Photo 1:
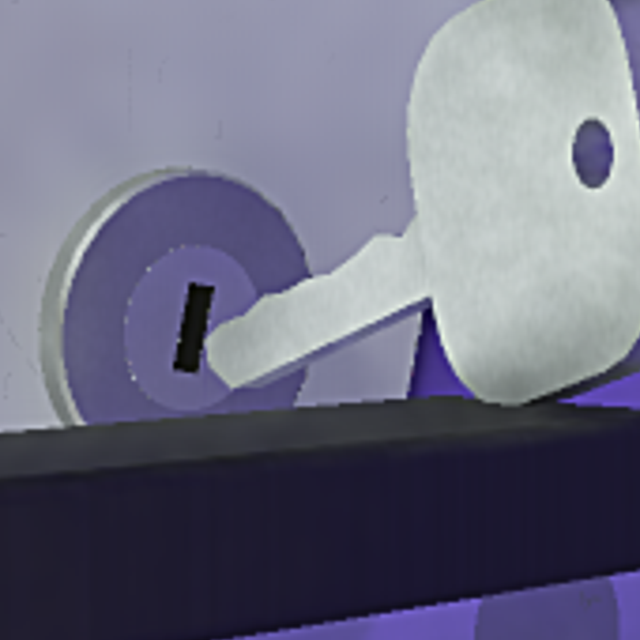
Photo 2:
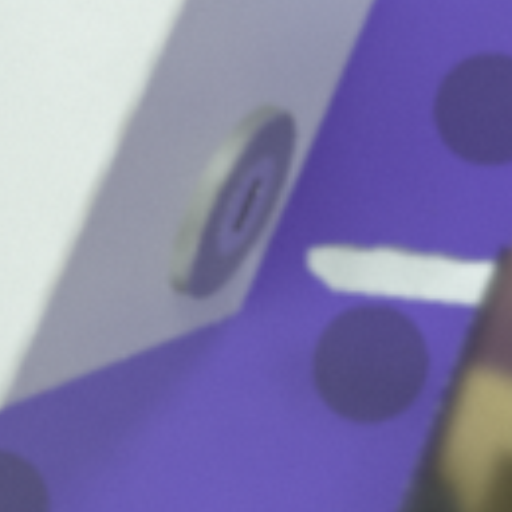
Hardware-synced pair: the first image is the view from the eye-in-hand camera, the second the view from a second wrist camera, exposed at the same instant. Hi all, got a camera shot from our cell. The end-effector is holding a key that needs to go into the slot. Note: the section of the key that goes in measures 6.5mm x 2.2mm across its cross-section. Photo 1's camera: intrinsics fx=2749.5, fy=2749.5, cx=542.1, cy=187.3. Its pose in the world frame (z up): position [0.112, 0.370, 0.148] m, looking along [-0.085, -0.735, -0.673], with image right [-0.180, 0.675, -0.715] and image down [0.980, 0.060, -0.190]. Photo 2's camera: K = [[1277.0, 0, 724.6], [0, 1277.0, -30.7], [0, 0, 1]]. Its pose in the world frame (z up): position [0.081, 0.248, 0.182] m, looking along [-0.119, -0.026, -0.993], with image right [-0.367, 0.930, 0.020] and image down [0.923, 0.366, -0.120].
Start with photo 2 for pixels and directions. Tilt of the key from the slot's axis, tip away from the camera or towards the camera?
Away
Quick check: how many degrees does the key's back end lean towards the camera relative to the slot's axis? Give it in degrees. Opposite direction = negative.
+15
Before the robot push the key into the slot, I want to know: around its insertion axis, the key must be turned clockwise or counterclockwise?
Clockwise
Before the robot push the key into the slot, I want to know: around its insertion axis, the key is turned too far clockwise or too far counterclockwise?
Too far counterclockwise
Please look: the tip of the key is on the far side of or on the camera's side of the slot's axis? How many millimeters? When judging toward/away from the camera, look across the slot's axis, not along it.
Camera's side, 5.0 mm
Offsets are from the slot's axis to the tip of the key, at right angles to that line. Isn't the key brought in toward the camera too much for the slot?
Yes
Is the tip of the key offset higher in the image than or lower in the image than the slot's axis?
Lower
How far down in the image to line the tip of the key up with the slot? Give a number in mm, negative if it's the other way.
-2.5
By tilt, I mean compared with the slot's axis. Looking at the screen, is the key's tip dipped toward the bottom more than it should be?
Yes
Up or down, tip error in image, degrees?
Down 14°
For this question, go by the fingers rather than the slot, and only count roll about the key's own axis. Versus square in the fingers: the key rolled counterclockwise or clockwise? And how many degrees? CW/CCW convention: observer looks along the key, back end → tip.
Counterclockwise, 1 degree
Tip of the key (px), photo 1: (220, 352)
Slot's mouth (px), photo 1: (193, 328)
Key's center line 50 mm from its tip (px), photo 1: (613, 154)
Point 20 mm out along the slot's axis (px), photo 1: (360, 356)
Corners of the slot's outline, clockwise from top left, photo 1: (189, 281), (214, 287), (197, 374), (172, 369)
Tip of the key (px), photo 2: (314, 256)
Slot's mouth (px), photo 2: (247, 204)
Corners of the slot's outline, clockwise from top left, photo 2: (255, 178), (261, 178), (239, 230), (231, 232)
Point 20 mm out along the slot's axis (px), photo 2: (401, 267)
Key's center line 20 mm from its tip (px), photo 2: (478, 272)
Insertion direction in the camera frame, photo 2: [-0.93, -0.37, 0.03]
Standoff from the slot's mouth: 11.2 mm
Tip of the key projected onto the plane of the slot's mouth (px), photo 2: (225, 220)
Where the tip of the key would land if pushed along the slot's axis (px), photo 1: (131, 336)
